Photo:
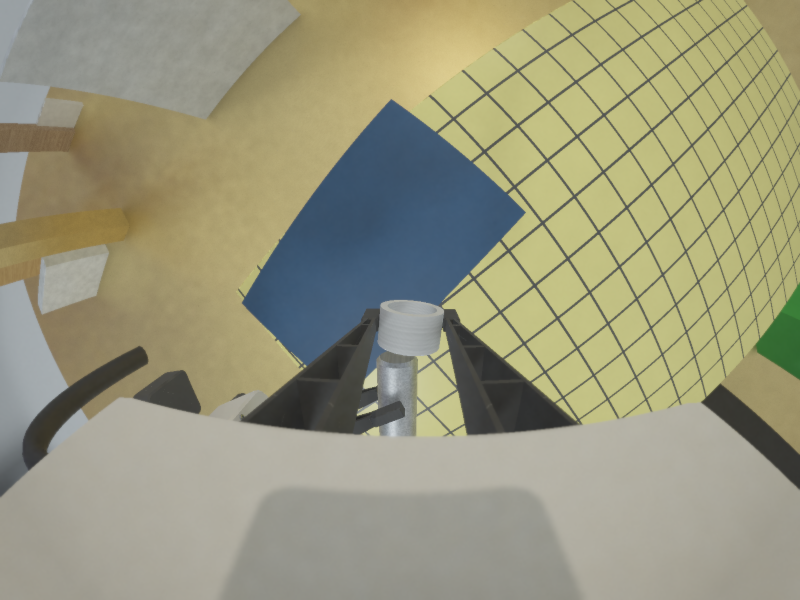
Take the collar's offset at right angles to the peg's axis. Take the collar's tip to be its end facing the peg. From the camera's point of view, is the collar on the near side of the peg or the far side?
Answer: The near side.
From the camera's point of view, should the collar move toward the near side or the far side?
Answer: Toward the far side.
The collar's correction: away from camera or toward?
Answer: Away from the camera.
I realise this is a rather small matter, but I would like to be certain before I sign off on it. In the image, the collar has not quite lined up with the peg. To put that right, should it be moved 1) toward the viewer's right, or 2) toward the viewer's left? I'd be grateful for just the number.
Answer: 2
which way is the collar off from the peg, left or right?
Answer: right
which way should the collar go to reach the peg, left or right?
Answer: left
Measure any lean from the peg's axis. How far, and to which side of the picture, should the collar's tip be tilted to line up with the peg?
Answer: 5° to the right
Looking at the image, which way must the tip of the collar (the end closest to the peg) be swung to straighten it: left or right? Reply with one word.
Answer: right
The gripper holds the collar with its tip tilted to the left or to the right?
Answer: The tip is tilted to the left.
